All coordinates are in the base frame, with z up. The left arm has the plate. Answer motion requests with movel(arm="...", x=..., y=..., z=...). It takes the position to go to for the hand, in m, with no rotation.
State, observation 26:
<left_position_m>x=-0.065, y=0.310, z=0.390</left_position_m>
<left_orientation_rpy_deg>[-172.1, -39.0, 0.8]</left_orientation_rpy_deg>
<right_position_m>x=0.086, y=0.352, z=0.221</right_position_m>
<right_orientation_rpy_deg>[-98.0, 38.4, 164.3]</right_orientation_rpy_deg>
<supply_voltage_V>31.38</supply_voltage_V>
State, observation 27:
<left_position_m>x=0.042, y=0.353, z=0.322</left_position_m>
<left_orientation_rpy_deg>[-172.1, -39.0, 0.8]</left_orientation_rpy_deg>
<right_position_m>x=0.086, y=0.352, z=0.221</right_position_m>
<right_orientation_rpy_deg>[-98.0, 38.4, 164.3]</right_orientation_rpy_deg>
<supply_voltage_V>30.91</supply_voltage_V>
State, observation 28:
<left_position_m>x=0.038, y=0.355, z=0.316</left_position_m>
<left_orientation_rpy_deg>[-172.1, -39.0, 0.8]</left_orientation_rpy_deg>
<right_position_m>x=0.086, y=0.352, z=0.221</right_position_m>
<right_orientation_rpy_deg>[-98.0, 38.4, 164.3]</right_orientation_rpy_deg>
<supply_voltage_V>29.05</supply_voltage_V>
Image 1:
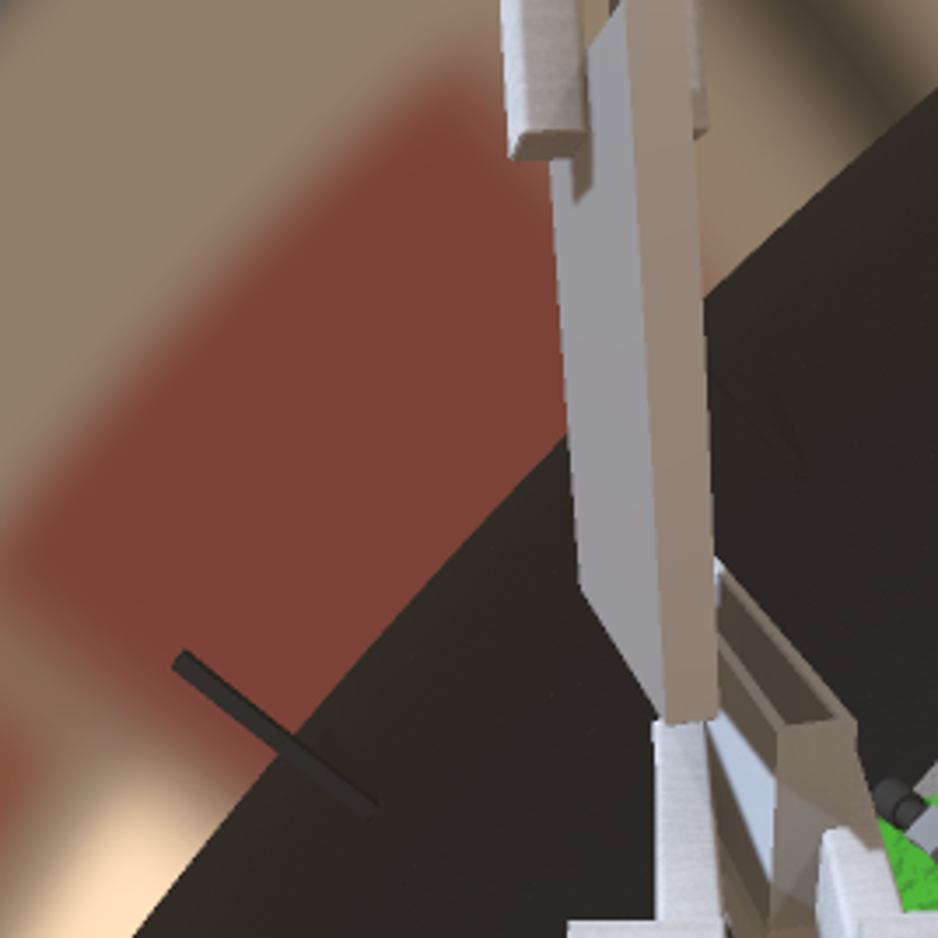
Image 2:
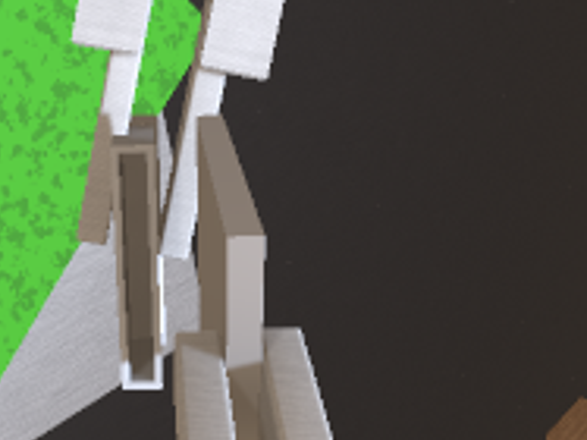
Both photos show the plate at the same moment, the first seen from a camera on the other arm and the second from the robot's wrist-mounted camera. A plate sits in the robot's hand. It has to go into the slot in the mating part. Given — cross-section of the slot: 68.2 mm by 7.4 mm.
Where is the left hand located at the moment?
x=0.038, y=0.355, z=0.316
